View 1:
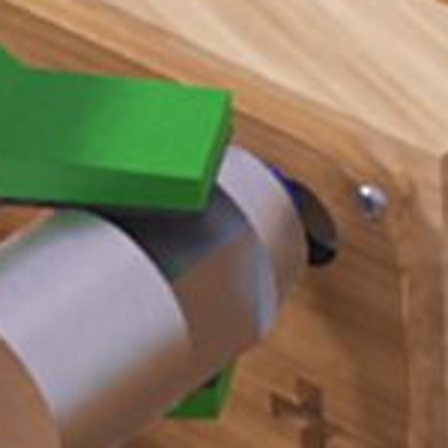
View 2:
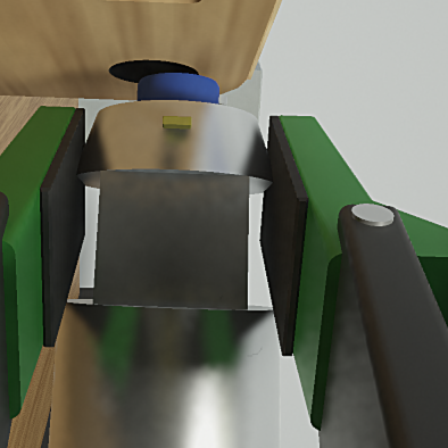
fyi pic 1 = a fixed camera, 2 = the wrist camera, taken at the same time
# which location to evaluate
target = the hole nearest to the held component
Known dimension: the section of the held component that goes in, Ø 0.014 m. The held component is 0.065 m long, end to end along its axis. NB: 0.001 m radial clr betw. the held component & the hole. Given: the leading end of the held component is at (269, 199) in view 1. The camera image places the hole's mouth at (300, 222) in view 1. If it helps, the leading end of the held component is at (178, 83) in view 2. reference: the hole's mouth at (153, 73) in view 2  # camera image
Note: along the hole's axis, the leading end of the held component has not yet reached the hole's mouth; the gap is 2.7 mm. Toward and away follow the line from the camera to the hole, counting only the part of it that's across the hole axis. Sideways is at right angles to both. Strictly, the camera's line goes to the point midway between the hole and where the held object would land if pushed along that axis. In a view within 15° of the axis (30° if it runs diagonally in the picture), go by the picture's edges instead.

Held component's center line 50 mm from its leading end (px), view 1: (45, 354)
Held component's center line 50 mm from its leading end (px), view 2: (166, 392)
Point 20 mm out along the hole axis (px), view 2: (148, 185)
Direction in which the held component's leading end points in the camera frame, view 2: [0.04, -0.97, 0.23]
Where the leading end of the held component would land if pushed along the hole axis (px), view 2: (179, 68)
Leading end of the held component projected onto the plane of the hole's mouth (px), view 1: (281, 191)
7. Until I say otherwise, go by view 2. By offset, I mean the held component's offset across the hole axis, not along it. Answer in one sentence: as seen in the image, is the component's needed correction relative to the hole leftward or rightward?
Its needed correction is leftward.
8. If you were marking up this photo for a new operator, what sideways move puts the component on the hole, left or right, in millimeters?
Left, 4.4 mm
